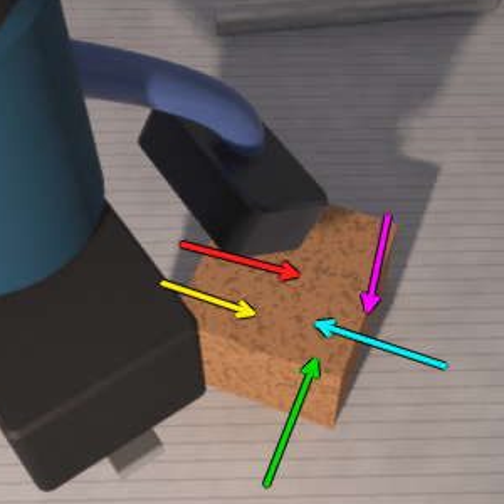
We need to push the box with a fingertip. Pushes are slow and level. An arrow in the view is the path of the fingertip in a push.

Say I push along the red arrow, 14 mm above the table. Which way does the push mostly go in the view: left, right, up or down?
right

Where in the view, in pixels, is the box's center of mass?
(287, 301)

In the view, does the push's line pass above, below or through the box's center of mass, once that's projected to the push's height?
Above it

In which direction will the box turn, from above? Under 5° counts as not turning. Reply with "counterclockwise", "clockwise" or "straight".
clockwise
